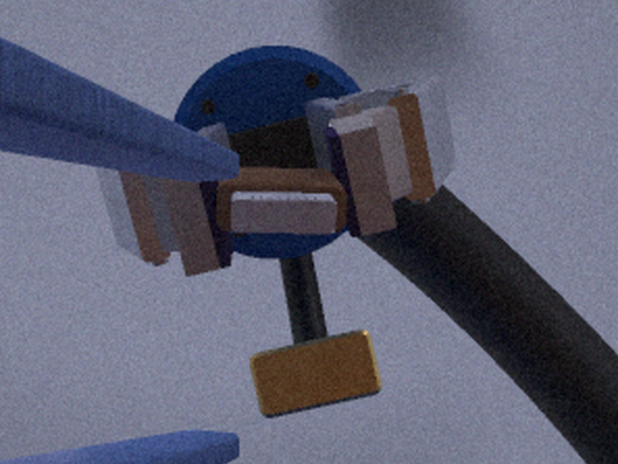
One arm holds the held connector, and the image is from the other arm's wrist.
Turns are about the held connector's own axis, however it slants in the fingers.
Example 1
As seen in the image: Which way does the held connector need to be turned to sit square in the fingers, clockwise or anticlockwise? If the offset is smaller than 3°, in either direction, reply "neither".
anticlockwise

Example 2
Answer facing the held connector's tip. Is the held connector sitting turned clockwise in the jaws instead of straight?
yes

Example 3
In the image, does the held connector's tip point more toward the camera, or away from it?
toward

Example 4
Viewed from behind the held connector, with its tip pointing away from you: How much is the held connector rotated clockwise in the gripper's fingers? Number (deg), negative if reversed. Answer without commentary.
-15
